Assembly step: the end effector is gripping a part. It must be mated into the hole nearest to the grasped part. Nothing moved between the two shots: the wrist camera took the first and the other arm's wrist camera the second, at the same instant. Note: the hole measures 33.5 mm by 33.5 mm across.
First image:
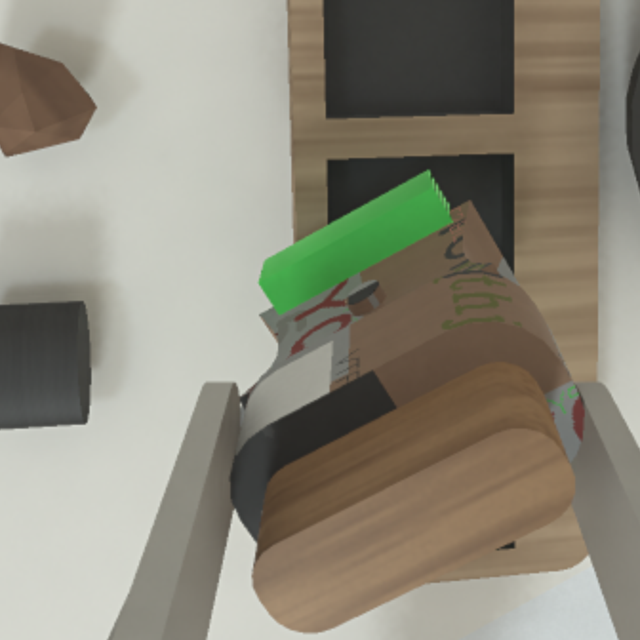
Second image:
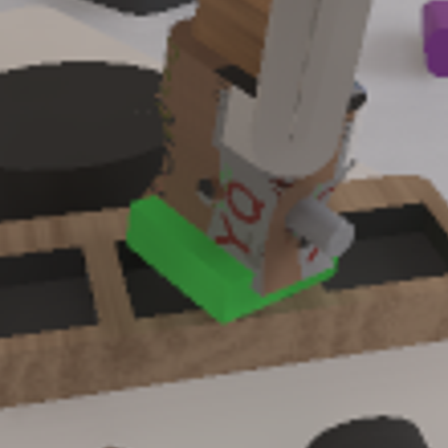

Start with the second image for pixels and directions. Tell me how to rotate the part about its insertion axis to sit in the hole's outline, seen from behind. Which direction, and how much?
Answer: Clockwise, 30 degrees

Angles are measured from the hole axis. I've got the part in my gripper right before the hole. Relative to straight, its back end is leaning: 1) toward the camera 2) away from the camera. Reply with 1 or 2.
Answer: 1

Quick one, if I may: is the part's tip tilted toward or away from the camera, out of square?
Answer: Away

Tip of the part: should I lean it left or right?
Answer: Right.

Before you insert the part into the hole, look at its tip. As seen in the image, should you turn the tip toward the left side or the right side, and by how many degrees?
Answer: The right side, 10 degrees

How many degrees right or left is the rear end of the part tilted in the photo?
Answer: 10° right.

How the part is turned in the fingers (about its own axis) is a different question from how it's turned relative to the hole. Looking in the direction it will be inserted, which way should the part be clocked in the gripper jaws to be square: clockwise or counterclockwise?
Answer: Clockwise

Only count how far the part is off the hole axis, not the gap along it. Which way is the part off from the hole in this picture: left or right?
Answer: right

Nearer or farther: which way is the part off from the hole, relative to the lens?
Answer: Nearer
